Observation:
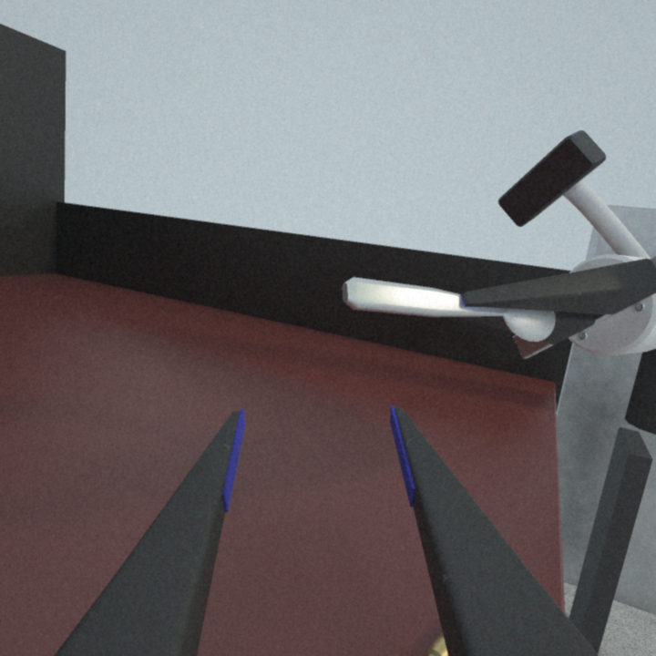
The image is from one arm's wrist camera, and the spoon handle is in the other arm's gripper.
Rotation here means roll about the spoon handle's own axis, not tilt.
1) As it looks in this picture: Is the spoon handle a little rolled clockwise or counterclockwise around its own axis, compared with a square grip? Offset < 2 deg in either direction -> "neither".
Clockwise

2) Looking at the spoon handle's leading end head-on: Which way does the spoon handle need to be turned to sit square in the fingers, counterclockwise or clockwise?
Counterclockwise

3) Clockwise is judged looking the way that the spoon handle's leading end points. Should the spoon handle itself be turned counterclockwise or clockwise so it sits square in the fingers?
Clockwise
